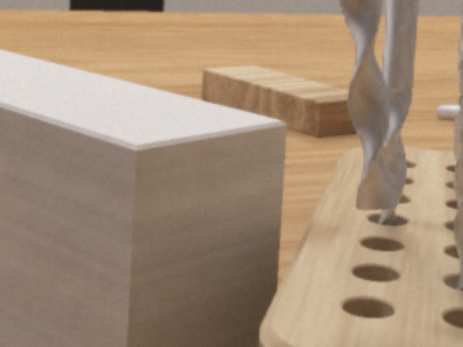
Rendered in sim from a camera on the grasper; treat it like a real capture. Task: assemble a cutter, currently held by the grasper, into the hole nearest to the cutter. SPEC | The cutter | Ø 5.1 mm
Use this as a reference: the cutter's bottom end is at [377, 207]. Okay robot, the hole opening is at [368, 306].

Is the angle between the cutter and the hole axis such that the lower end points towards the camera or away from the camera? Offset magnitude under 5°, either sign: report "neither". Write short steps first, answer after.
Lower end at [377, 207]
20 mm back along its center line: [364, 43]
If it were straight, that would be at [388, 42]
The difference has a component of 0.8 px towards the camera
At about 1.07 px/mm, that's 0.8 / 1.07 = 0.7 mm
Its top leans asin(0.7 / 20) = 2° that way, so its lower end points away from the camera
Final answer: neither
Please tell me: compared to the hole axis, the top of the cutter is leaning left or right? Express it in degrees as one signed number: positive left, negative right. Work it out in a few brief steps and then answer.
Lower end at [377, 207]
20 mm back along its center line: [364, 43]
If it were straight, that would be at [388, 42]
The difference has a component of 23.9 px left
At about 8.45 px/mm, that's 23.9 / 8.45 = 2.8 mm
Its top leans asin(2.8 / 20) = 8° that way, so its lower end points right
Final answer: 8
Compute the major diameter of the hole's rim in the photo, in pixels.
53 px
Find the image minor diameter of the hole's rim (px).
20 px
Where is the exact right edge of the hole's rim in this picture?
[394, 309]
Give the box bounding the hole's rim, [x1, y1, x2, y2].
[342, 296, 394, 317]
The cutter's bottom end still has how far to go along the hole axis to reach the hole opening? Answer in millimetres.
13.0 mm
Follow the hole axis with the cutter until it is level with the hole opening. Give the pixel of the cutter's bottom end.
[369, 311]
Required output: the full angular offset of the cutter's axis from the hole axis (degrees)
8°
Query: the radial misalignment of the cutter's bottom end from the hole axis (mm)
1.5 mm
